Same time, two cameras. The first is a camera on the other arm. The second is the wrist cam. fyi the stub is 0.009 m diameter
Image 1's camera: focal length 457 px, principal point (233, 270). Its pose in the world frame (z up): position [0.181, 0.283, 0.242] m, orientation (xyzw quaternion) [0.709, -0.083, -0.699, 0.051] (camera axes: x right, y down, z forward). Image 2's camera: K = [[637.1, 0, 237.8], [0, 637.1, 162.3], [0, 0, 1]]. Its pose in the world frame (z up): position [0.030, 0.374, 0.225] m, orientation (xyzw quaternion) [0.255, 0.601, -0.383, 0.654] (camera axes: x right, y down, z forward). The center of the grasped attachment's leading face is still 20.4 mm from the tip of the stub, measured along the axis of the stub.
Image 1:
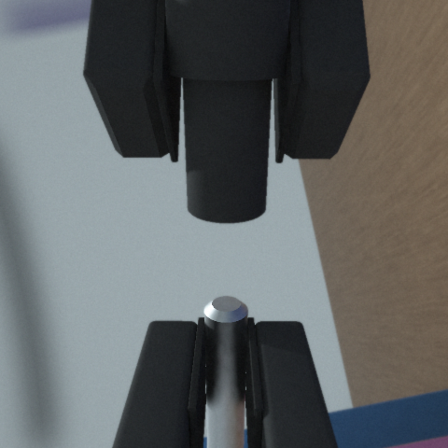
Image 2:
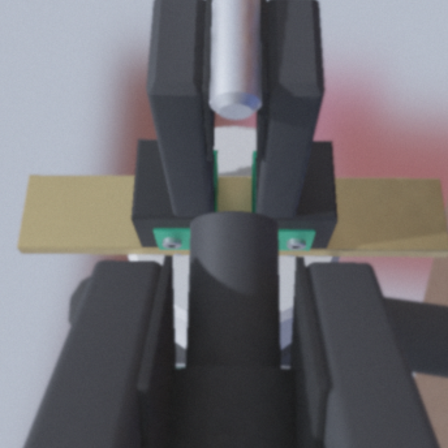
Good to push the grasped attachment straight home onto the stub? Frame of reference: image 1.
Yes. It's lined up and straight, so slide it straight on.
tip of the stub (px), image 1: (226, 303)
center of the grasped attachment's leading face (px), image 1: (226, 208)
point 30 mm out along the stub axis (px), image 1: (227, 156)
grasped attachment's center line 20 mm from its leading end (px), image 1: (227, 92)
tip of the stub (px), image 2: (235, 112)
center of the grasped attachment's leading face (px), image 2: (234, 224)
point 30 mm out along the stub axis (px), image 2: (234, 283)
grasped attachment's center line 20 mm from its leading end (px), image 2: (233, 352)
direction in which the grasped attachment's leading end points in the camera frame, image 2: [0.01, -0.92, 0.38]
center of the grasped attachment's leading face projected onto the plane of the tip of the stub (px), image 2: (235, 111)
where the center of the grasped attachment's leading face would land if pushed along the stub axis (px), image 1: (226, 303)
